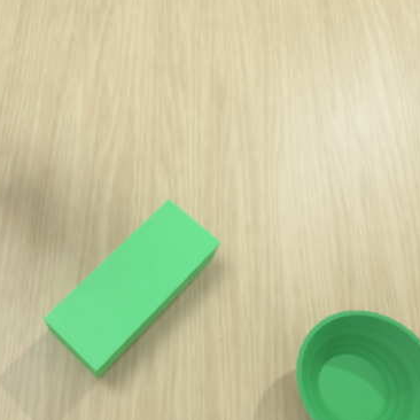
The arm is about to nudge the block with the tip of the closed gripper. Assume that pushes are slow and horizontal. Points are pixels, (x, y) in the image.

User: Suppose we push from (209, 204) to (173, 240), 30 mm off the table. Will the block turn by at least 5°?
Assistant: No
